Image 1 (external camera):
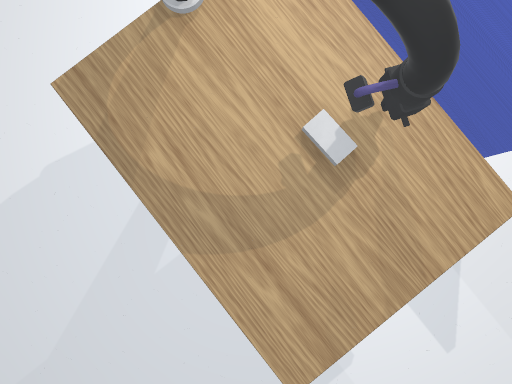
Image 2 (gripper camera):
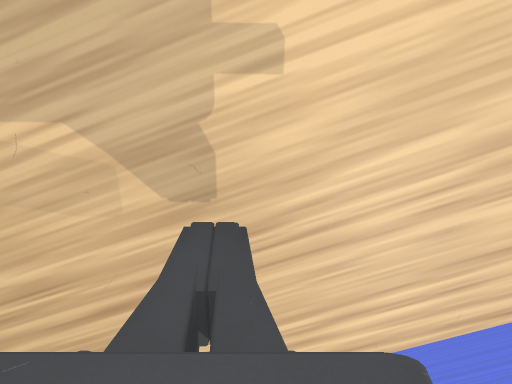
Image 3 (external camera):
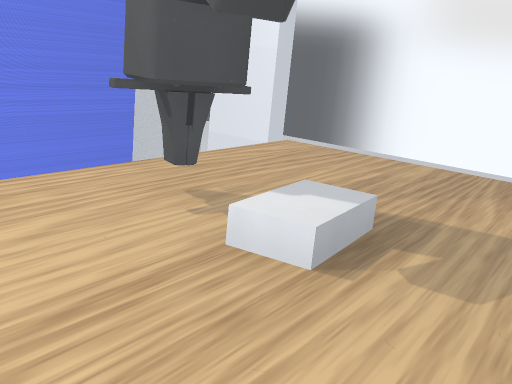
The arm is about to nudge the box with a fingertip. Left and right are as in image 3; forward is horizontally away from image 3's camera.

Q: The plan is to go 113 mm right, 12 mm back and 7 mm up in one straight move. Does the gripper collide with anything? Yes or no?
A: No
